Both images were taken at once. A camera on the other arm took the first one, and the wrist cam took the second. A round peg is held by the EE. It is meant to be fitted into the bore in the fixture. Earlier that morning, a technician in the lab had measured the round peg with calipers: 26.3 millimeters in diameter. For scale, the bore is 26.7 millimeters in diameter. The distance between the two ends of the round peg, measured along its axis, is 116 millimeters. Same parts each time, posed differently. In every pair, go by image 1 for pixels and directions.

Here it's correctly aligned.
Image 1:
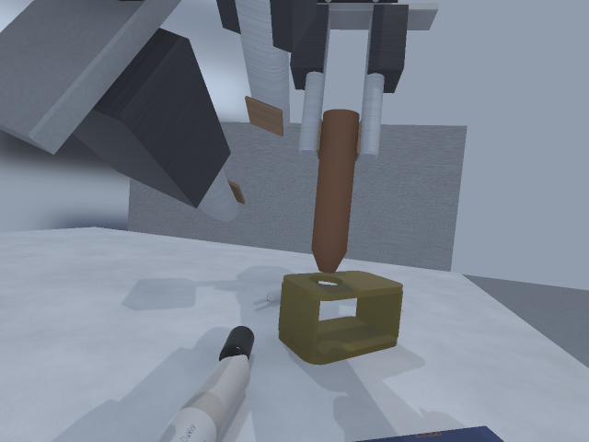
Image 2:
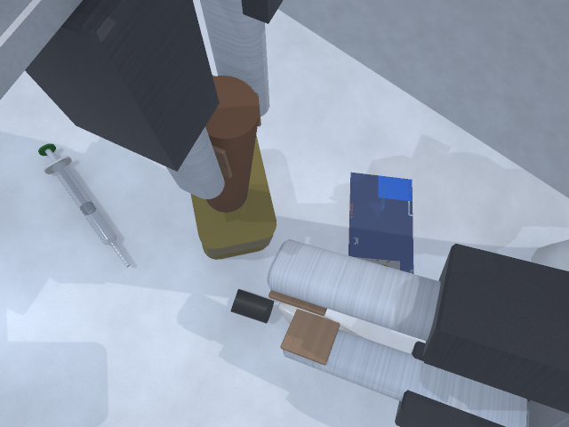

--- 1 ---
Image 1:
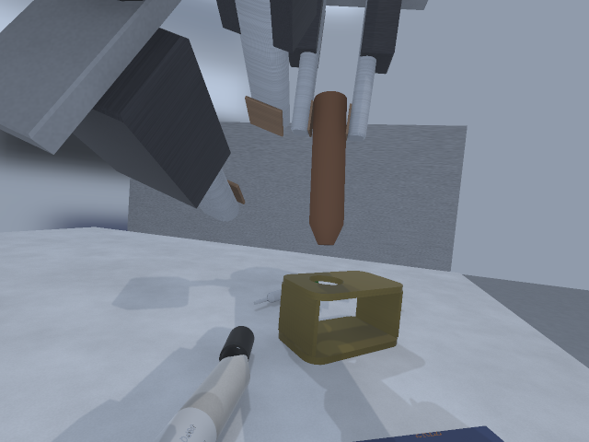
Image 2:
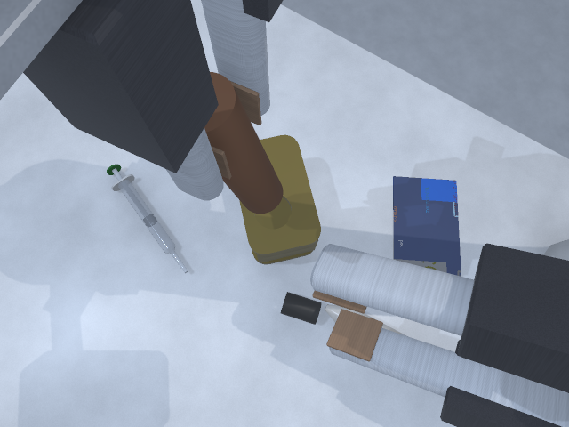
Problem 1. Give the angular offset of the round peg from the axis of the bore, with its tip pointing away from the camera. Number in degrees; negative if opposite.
-10
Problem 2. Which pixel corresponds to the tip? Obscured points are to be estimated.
[325, 244]
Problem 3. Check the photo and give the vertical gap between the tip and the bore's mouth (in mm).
26.0

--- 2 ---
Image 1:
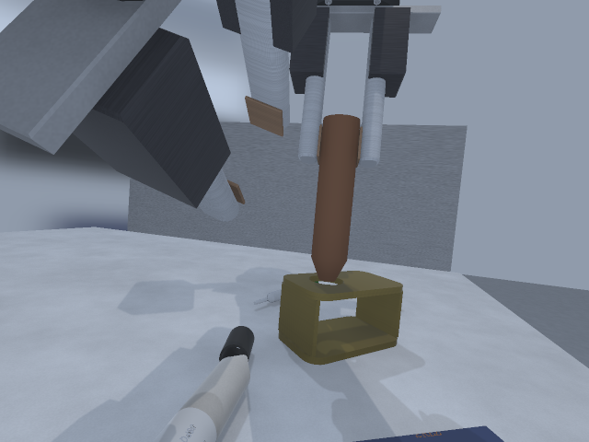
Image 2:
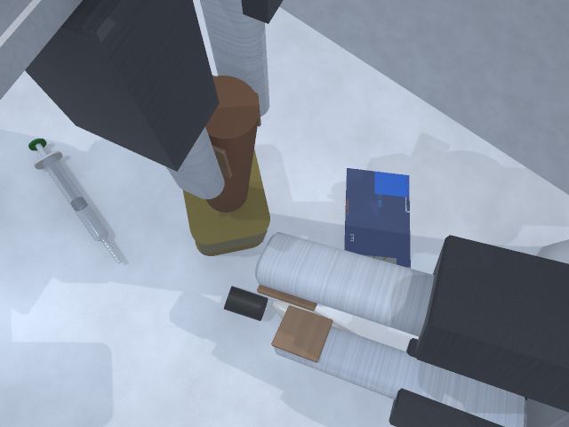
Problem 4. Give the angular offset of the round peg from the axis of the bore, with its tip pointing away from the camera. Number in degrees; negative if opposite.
0
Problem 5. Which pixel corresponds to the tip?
[327, 279]
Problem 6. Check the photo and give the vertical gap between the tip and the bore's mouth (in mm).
1.5

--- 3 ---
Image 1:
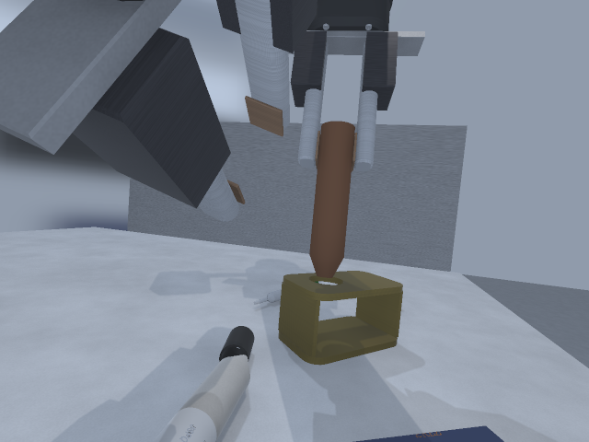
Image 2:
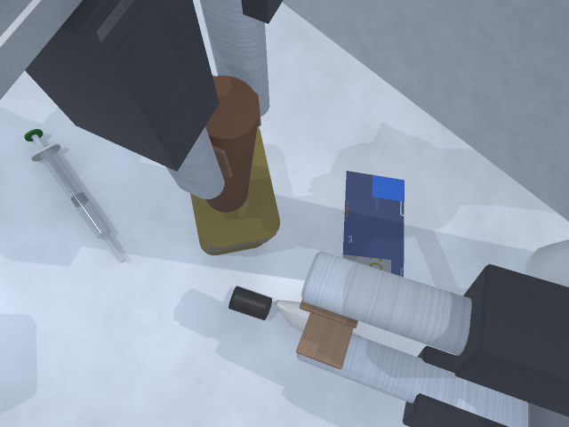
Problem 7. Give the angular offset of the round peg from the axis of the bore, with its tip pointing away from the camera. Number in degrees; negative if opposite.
-6
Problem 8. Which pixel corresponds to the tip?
[324, 276]
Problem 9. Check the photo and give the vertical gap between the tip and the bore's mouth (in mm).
1.8

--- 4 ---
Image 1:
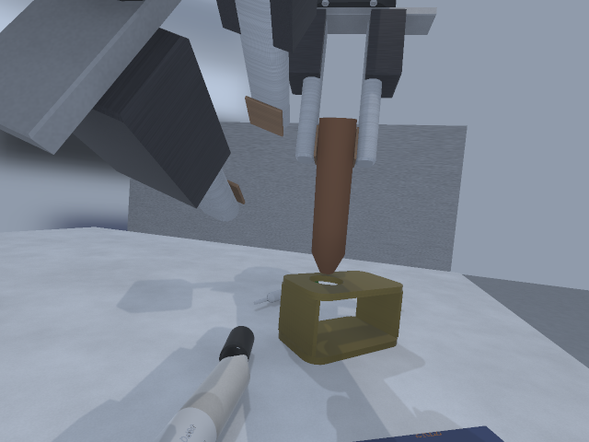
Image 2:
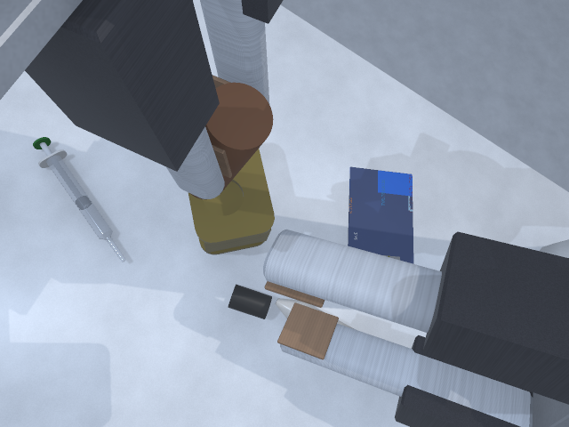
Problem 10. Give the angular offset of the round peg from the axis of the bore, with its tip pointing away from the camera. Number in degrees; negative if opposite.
+12
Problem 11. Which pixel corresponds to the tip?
[326, 271]
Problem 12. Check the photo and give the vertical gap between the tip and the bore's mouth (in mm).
3.5
